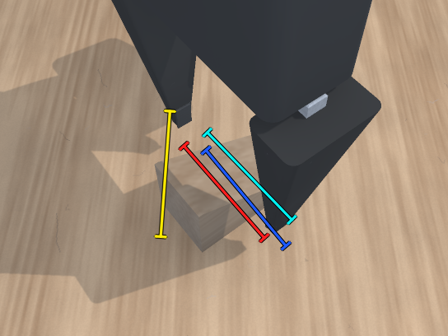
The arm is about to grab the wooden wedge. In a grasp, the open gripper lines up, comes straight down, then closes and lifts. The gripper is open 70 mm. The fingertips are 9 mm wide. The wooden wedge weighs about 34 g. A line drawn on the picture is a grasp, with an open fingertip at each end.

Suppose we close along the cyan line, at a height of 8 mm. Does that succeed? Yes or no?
Yes
